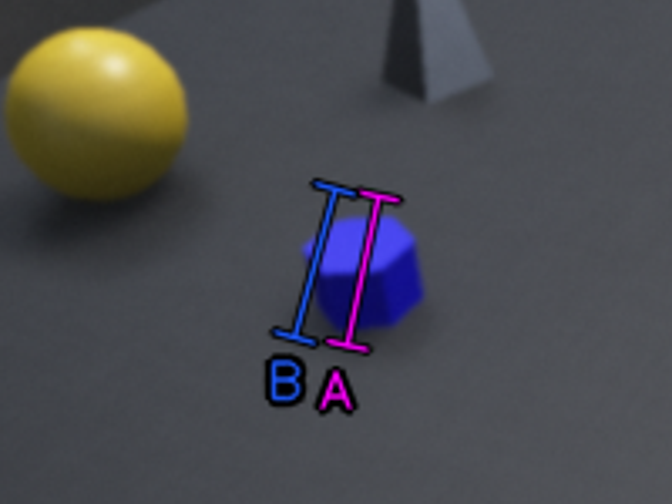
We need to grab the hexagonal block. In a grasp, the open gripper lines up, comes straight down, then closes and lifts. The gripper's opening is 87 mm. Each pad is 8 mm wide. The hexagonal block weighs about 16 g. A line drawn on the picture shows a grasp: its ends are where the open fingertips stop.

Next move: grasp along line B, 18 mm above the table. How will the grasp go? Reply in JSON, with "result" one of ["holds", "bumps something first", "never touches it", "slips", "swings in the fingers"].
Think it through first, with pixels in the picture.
Open fingertips: [335, 189] and [294, 337]
Way in: clear.
The fingers overlap it by 4 mm from their tips.
They meet a corner or a slope.
That's too steep for friction to hold.
Answer: {"result": "slips"}
